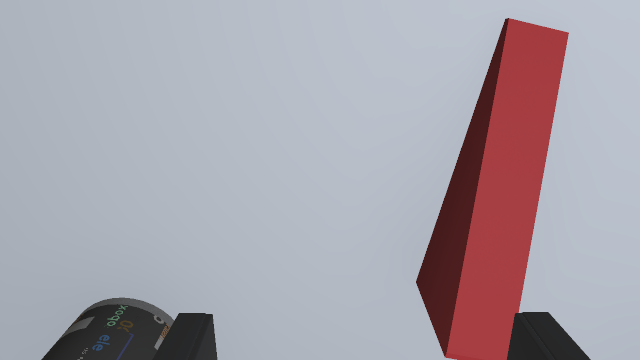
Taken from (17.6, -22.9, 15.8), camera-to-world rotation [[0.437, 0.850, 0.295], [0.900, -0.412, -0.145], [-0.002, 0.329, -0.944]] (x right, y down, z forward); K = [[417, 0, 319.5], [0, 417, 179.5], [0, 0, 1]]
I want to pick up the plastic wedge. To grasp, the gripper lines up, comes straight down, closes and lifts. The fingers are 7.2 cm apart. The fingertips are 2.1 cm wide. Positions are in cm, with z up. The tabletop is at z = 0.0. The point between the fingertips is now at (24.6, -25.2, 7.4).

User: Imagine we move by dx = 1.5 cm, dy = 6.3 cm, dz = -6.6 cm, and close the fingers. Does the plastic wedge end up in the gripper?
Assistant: Yes.
